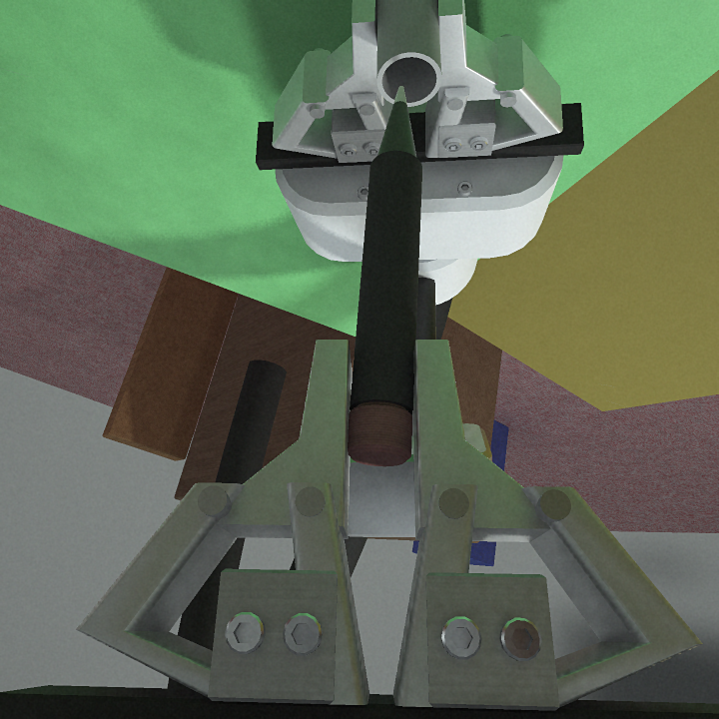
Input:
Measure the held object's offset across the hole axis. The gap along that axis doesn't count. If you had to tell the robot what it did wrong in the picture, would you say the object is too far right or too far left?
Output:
I'd say it's too far left.
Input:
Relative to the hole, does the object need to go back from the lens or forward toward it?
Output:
Back from the lens, 4 mm.
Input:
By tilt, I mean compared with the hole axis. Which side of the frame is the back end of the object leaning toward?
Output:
Left
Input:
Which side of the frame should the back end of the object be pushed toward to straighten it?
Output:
Right
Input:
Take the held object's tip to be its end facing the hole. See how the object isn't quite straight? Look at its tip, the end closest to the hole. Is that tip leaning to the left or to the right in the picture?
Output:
Right
